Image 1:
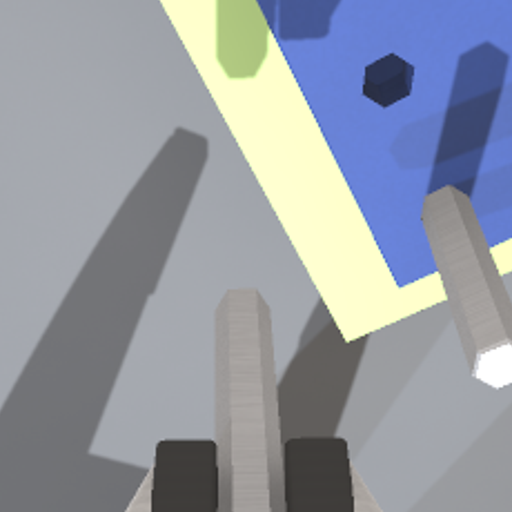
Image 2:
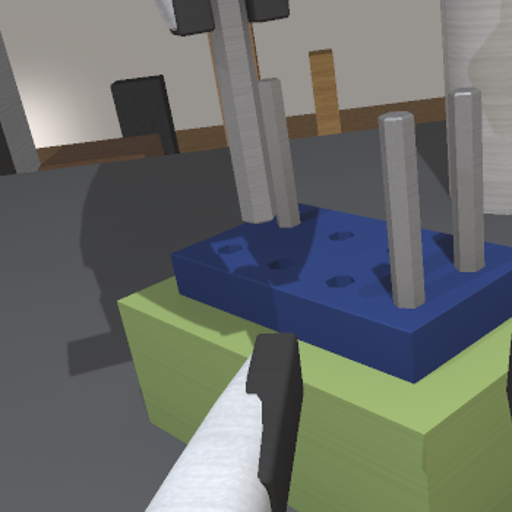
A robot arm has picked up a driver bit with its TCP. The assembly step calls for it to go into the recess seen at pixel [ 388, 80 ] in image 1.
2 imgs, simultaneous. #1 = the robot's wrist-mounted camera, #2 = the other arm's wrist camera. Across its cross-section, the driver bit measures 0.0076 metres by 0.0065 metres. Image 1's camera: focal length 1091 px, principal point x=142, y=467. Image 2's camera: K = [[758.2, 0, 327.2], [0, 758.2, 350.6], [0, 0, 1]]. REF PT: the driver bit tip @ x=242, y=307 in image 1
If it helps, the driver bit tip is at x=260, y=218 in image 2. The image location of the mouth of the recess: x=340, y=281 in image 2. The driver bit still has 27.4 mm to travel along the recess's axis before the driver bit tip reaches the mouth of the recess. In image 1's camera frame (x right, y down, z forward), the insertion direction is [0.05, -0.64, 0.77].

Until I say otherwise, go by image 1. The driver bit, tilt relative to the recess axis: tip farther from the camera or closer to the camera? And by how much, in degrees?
0 degrees

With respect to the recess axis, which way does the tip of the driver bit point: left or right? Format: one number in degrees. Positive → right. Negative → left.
0

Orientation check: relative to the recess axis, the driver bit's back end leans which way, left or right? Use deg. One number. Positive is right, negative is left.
0

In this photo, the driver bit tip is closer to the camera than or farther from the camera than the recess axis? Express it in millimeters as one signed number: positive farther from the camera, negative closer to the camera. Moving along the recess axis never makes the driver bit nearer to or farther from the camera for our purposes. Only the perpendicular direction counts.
15.9

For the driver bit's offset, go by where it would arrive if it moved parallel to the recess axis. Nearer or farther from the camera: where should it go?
nearer
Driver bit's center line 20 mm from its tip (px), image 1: x=245, y=392
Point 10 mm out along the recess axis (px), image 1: x=397, y=107
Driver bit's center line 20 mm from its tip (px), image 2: x=244, y=120
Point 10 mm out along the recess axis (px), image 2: x=335, y=244
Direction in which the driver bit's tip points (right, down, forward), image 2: [0.12, 0.87, 0.48]
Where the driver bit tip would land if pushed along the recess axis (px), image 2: x=279, y=334
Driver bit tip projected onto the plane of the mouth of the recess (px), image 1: x=238, y=216

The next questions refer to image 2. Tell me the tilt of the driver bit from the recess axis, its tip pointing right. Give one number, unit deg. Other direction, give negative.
0

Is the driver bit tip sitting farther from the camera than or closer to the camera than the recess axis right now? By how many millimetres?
24.8 mm closer

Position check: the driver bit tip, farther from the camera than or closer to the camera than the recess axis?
Closer
